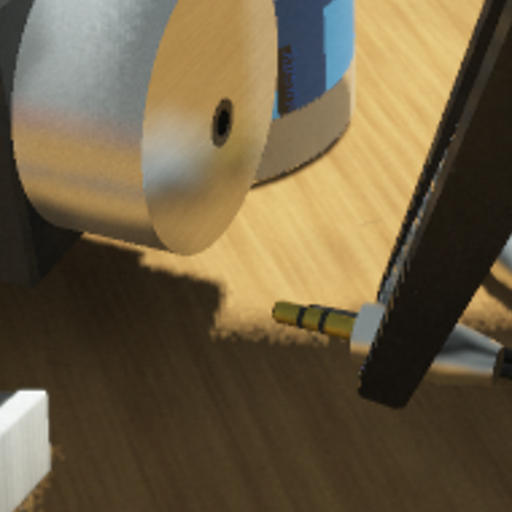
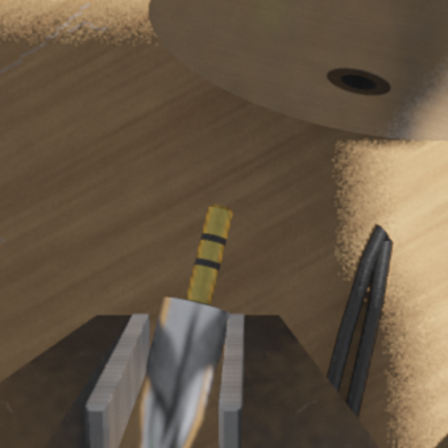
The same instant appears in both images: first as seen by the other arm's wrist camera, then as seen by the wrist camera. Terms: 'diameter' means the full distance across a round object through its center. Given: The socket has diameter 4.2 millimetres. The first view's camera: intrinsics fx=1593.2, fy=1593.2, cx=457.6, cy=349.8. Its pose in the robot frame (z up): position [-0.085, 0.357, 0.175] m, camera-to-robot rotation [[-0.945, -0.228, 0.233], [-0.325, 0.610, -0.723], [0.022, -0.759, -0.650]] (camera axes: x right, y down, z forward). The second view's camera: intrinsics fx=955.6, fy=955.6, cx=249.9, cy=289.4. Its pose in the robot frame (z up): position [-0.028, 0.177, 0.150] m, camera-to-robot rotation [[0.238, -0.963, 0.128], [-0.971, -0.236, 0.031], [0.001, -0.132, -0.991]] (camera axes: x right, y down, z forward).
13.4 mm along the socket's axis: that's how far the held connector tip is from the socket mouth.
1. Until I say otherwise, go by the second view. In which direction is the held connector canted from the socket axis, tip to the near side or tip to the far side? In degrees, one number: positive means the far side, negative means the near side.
-1

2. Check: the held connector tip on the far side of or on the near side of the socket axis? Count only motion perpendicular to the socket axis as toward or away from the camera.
far side

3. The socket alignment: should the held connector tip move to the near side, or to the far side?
near side

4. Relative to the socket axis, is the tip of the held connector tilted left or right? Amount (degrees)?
0 degrees
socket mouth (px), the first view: [222, 122]
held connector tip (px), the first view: [275, 310]
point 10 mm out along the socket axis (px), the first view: [283, 135]
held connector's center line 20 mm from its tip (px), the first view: [399, 341]
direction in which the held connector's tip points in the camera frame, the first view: [-0.95, -0.23, 0.22]
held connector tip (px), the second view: [221, 207]
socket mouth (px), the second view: [358, 82]
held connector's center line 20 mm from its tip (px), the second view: [186, 349]
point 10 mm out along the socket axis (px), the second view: [339, 164]
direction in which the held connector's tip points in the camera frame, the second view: [0.23, -0.97, 0.11]
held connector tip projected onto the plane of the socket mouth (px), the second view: [244, 115]
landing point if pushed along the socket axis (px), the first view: [194, 290]
